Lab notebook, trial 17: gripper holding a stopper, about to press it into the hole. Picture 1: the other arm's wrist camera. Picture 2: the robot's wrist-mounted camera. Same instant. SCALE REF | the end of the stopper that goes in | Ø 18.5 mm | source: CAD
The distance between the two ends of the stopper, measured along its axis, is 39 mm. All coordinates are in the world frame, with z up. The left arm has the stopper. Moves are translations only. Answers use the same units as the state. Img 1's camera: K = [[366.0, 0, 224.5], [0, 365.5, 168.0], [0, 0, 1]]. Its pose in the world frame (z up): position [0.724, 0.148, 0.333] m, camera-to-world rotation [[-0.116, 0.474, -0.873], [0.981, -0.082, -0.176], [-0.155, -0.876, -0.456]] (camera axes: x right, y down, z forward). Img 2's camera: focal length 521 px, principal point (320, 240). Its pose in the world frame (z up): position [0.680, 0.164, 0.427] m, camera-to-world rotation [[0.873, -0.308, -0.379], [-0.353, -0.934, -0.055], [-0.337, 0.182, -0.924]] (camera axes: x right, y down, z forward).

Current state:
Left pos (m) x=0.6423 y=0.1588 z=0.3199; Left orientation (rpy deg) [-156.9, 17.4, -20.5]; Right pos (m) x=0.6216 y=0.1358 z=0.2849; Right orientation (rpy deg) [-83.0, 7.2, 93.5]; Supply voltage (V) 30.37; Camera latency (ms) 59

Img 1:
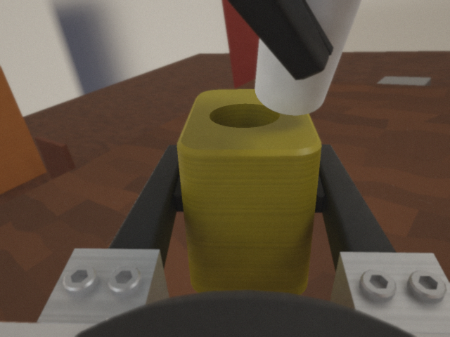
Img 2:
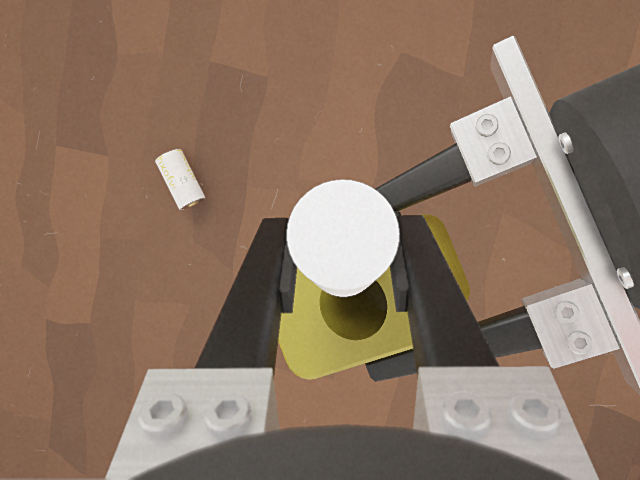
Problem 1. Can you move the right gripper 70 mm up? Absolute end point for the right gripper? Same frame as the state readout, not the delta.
x=0.6216 y=0.1358 z=0.3549
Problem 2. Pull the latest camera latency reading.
59 ms
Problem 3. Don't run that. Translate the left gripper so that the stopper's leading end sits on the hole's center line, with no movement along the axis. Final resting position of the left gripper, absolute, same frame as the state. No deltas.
x=0.6381 y=0.1474 z=0.3213
